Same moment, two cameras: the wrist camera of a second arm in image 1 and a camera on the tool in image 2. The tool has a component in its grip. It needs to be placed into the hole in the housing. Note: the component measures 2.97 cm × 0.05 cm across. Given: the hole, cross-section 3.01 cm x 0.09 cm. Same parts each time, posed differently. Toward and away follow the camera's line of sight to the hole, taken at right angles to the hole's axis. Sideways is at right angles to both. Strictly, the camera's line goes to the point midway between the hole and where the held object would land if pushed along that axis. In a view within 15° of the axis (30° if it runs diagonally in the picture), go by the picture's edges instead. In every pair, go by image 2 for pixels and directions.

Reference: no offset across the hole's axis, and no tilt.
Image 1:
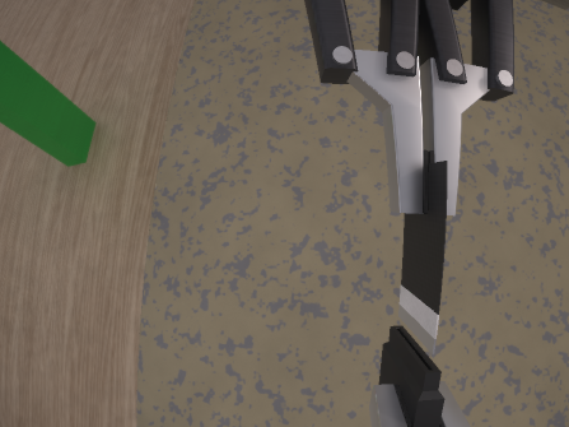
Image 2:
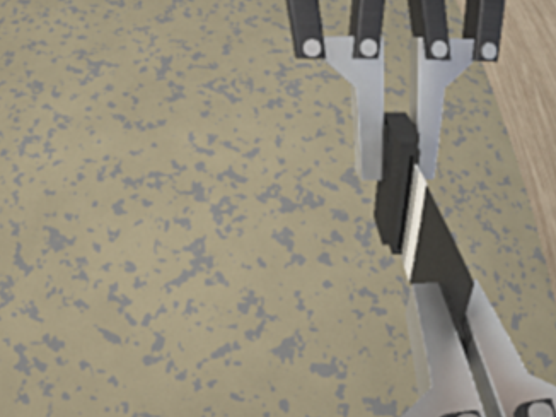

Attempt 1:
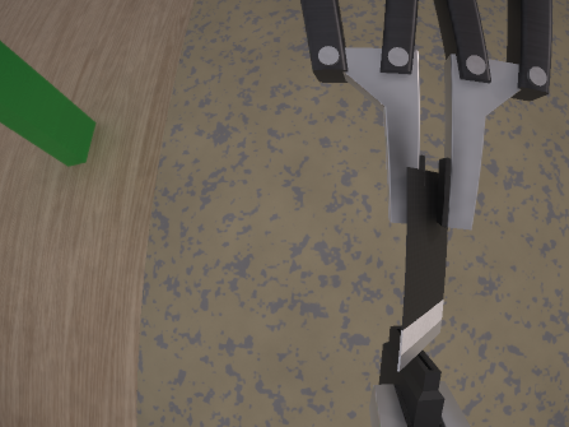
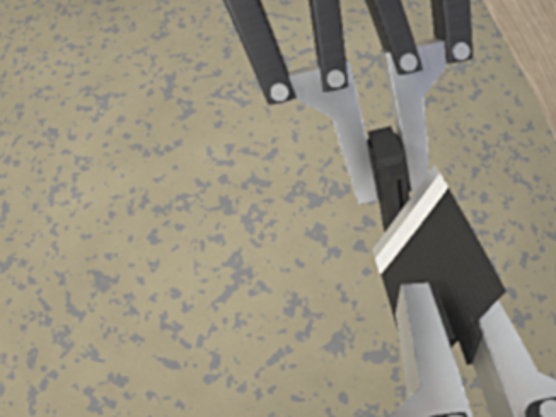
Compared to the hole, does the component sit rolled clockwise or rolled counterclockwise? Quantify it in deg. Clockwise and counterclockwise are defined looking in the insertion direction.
clockwise, 41 deg
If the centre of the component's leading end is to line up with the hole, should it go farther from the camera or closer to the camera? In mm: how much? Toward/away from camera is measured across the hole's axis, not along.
farther, 6.6 mm
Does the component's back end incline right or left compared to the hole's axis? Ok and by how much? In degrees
right, 1 deg
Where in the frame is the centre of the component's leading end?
(403, 209)

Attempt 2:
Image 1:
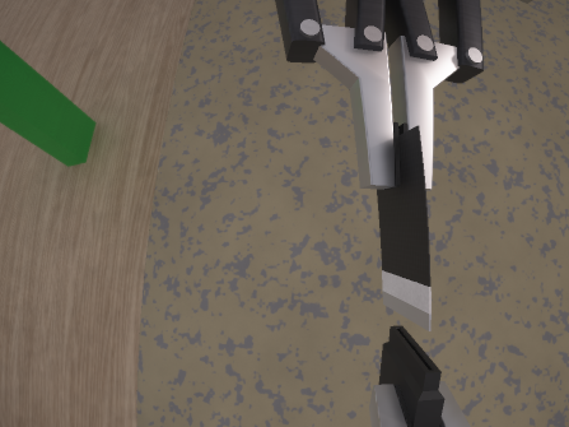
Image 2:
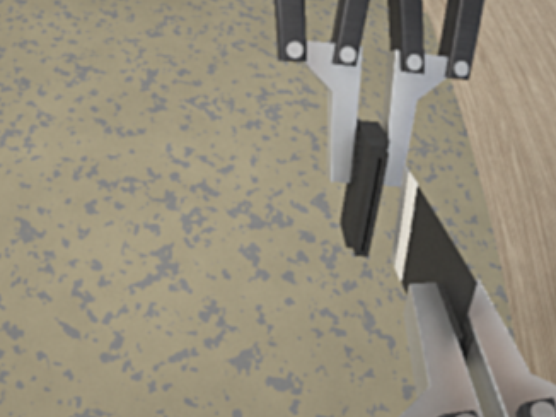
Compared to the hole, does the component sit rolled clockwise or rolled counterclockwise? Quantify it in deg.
counterclockwise, 6 deg
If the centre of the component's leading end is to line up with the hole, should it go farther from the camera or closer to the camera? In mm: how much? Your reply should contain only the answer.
farther, 0.8 mm
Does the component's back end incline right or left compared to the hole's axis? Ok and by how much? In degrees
right, 2 deg
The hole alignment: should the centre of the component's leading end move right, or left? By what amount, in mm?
left, 6.0 mm
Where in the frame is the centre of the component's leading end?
(398, 214)
